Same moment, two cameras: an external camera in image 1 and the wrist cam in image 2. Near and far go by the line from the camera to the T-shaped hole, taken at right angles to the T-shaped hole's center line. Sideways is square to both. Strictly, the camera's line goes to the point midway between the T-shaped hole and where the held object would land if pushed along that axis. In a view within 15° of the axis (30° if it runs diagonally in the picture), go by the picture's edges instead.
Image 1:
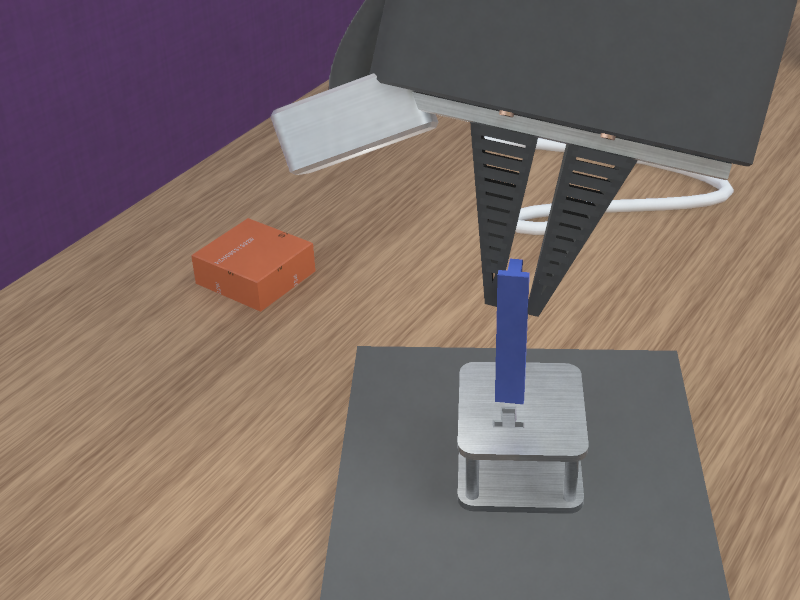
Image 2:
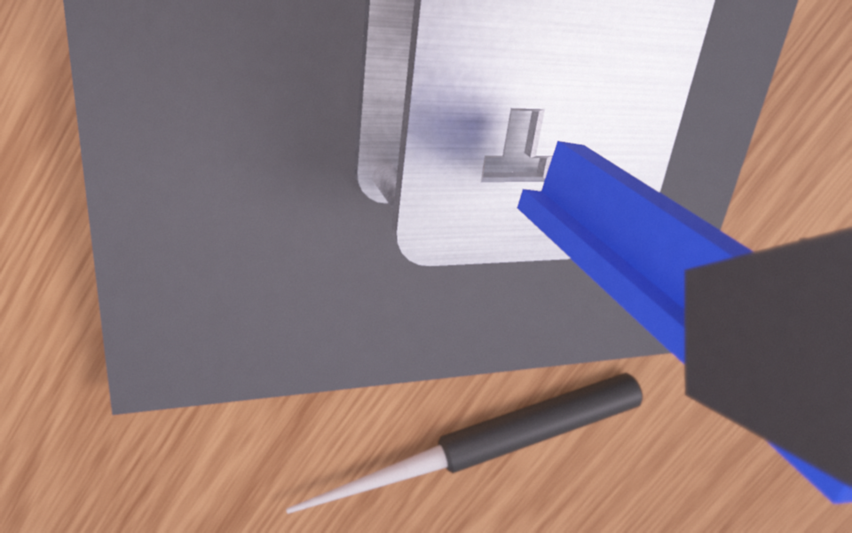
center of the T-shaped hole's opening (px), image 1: (508, 417)
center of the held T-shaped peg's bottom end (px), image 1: (510, 394)
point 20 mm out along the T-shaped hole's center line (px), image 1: (510, 375)
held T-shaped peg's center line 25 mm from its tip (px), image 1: (512, 340)
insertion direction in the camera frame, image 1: [0.03, 0.81, 0.58]
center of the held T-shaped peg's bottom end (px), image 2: (558, 177)
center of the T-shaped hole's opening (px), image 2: (521, 146)
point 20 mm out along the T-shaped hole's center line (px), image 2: (586, 194)
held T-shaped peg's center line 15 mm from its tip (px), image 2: (615, 220)
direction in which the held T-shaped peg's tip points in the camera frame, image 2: [-0.31, -0.47, 0.83]
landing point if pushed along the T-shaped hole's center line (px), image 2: (522, 150)
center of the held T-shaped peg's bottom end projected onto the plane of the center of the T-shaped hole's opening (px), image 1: (509, 418)
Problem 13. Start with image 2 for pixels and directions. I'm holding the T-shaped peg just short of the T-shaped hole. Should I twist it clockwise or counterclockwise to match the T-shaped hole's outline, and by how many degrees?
Counterclockwise, 7.2 degrees.
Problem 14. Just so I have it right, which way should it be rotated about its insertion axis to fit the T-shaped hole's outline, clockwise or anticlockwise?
Anticlockwise
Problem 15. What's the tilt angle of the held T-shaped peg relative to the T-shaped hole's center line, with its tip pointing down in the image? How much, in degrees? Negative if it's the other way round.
-0.1
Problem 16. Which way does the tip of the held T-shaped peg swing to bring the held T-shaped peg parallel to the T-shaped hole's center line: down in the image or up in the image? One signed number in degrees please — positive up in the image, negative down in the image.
-0.1
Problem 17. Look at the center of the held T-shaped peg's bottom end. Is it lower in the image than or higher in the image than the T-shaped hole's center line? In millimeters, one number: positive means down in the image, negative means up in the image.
+0.4
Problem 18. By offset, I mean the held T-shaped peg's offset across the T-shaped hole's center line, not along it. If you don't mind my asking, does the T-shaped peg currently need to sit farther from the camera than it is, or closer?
closer
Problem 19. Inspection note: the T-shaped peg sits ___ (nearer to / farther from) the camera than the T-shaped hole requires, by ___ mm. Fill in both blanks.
Farther from, 0.7 mm
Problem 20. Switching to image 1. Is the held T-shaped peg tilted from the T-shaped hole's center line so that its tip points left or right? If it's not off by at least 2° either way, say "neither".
neither
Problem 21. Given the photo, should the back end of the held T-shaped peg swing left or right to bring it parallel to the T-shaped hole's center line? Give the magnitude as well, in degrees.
0.1° right
